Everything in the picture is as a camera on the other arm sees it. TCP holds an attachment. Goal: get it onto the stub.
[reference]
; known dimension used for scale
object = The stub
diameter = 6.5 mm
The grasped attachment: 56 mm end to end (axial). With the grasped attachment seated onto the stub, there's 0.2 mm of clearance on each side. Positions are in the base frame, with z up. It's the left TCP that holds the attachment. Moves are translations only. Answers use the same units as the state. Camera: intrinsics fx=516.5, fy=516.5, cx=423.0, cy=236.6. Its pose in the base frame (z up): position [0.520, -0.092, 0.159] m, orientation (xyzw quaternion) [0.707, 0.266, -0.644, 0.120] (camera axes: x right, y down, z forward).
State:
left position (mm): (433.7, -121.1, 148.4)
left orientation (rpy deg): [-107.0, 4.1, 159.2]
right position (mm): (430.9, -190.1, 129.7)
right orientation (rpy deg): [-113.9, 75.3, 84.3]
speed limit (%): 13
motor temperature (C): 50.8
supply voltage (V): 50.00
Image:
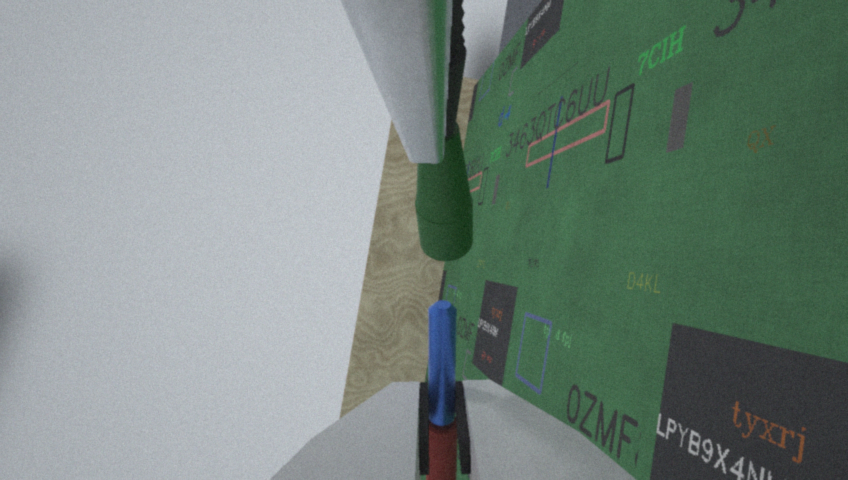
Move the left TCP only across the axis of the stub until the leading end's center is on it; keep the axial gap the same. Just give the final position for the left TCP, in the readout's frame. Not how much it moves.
(437.3, -120.7, 149.5)
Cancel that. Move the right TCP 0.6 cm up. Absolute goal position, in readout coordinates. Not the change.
(430.9, -190.1, 135.7)
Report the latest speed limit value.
13%
